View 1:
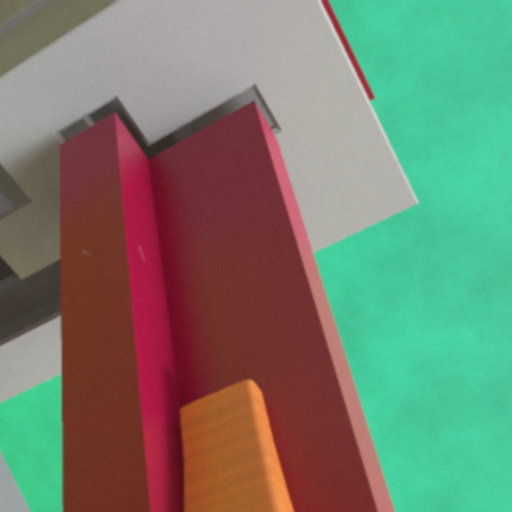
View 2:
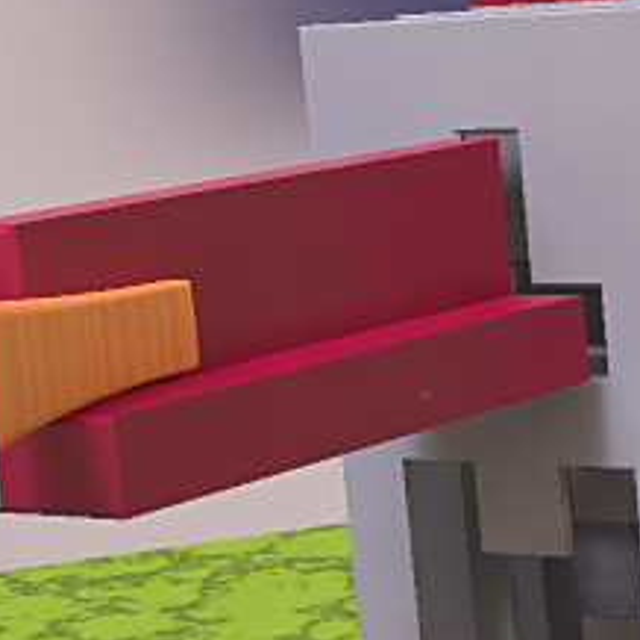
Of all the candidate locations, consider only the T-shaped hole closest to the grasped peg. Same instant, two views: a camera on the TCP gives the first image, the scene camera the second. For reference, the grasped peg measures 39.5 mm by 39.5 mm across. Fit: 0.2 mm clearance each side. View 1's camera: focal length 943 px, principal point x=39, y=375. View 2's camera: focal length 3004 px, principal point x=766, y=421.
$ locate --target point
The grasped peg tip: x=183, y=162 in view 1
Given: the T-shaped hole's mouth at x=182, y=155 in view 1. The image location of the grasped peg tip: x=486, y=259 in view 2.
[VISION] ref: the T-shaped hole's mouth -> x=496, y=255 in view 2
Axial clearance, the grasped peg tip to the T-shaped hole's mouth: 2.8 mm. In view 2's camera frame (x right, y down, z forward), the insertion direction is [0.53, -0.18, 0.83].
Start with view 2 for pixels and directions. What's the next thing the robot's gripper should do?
It's lined up and straight, so guide it straight in.
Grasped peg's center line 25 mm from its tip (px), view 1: x=195, y=229
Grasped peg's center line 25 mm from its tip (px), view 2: x=389, y=281
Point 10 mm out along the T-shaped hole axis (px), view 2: x=459, y=264
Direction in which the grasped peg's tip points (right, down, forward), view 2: [0.53, -0.18, 0.83]
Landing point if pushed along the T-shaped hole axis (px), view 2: x=496, y=256
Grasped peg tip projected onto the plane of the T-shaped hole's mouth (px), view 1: x=181, y=155
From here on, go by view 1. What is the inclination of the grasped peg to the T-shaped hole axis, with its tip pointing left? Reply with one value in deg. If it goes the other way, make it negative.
0
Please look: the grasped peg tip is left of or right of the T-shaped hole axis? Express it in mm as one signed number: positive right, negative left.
-0.2
